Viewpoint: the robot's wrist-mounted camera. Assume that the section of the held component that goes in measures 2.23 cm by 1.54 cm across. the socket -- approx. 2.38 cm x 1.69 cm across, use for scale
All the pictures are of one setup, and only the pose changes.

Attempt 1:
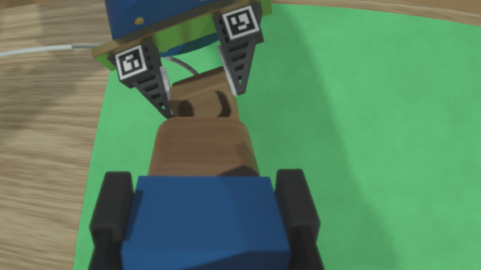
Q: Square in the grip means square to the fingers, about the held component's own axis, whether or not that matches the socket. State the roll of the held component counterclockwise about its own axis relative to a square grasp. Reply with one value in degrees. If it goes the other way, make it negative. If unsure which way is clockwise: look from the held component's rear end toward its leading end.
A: -2
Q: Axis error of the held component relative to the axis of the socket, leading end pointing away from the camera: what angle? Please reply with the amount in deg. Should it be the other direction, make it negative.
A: 3
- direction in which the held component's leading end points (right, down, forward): [-0.04, -0.52, 0.86]
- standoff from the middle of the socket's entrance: 26.8 mm

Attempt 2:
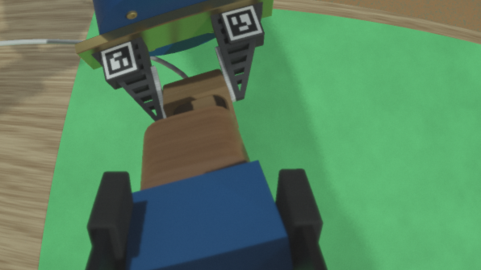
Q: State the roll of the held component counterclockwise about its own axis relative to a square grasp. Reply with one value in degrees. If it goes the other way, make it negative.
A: 13
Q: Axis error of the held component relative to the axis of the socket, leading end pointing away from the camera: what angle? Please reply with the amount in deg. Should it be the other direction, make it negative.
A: 0
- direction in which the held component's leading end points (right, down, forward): [-0.12, -0.56, 0.82]
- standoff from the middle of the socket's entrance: 10.5 mm

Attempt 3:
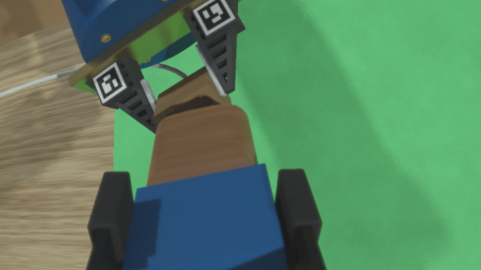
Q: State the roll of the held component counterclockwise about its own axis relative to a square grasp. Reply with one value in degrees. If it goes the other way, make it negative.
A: 13
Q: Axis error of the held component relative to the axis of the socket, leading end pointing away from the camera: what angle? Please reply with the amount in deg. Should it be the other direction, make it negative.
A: 0
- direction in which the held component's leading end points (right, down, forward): [-0.03, -0.59, 0.81]
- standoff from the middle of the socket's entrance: 8.7 mm

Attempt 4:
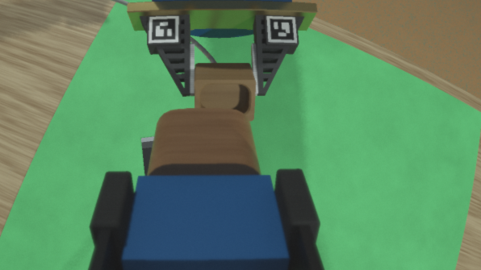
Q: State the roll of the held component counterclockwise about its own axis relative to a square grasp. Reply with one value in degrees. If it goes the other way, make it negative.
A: -1
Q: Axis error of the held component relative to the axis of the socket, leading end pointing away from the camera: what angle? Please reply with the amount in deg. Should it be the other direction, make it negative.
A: 0
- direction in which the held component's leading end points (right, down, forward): [-0.03, -0.59, 0.81]
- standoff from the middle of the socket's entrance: 29.9 mm
